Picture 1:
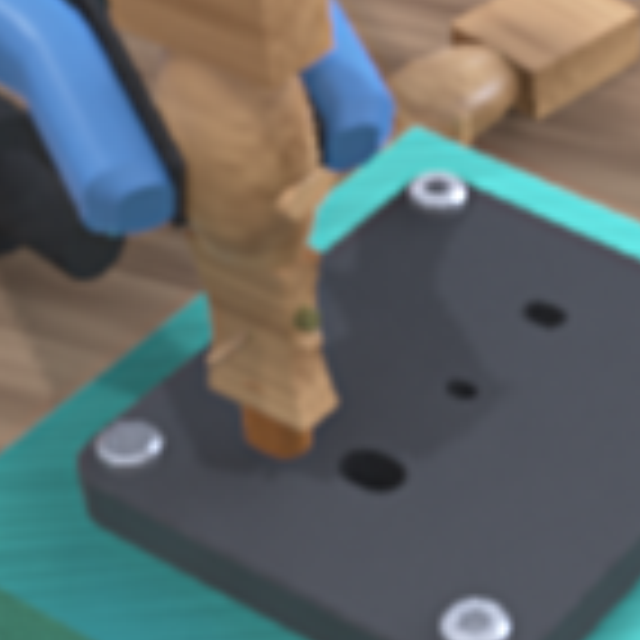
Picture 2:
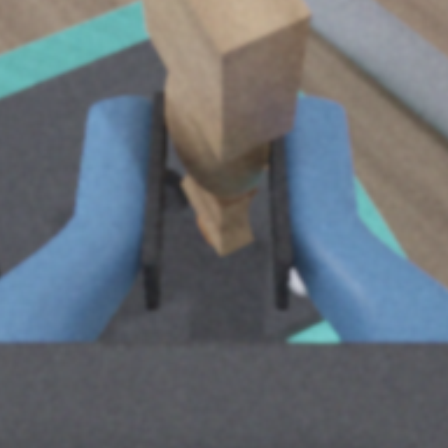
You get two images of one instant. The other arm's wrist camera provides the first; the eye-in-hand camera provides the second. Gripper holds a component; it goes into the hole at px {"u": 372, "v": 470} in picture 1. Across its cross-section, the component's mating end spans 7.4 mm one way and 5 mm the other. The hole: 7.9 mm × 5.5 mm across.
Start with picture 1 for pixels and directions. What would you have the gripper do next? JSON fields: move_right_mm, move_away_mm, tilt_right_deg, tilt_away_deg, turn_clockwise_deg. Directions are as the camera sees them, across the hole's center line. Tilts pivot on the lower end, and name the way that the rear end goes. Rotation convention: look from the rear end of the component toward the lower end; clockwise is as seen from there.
{"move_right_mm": 9.2, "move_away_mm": -4.0, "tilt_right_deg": 0, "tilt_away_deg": -2, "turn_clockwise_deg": 0}
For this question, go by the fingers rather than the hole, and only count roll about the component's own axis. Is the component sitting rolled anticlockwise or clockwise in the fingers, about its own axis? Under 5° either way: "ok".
anticlockwise
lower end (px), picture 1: (278, 439)
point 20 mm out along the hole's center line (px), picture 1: (356, 322)
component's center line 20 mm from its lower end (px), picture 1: (257, 283)
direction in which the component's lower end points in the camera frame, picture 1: [-0.03, 0.70, 0.72]
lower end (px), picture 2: (217, 225)
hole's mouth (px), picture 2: (170, 190)
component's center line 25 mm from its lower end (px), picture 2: (217, 160)
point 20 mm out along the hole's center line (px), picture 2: (167, 132)
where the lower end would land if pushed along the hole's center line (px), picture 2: (217, 230)
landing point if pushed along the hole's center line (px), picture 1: (281, 454)
